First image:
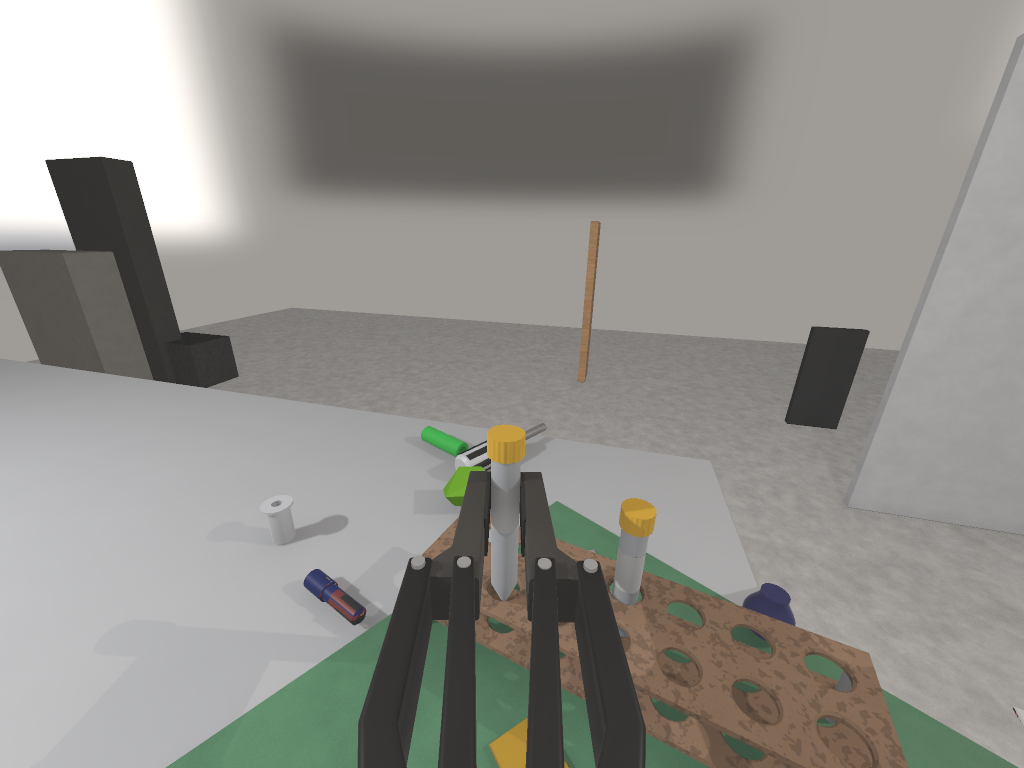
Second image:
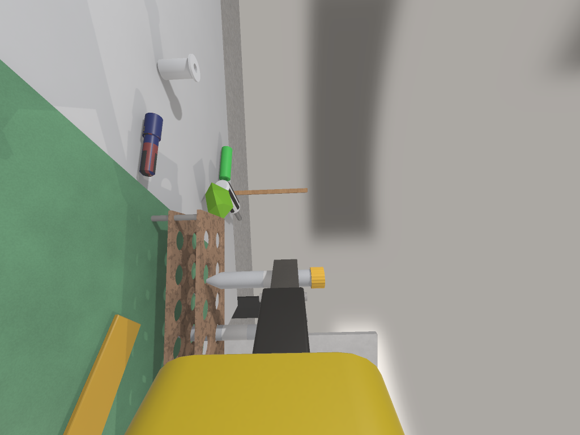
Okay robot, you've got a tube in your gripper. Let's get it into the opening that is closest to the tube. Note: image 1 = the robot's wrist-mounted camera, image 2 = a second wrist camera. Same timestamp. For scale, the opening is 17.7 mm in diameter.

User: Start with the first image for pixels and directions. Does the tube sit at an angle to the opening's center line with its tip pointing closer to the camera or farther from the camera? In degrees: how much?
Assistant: 0.3 degrees closer
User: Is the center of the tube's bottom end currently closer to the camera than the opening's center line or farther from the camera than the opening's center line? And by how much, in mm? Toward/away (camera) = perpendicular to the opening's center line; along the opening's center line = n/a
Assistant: 10.1 mm closer
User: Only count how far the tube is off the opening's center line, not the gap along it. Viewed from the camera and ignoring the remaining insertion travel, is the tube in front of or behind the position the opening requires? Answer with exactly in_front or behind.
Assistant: in_front
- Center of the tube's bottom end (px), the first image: [503, 598]
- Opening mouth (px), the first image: [504, 585]
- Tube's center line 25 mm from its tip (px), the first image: [504, 561]
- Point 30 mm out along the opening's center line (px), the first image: [504, 542]
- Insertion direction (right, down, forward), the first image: [-0.01, 0.94, 0.35]
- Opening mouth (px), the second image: [207, 274]
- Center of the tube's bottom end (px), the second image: [206, 280]
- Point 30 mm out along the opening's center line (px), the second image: [241, 273]
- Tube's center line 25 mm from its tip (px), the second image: [236, 280]
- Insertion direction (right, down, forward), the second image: [-1.00, 0.03, 0.03]
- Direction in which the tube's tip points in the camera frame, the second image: [-1.00, 0.04, 0.02]
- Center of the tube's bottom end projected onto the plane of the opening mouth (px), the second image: [203, 280]
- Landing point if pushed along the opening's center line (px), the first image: [503, 601]
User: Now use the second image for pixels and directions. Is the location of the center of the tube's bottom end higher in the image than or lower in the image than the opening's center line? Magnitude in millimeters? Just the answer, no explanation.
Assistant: 5.7 mm lower
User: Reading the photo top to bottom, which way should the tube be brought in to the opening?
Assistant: Toward the top
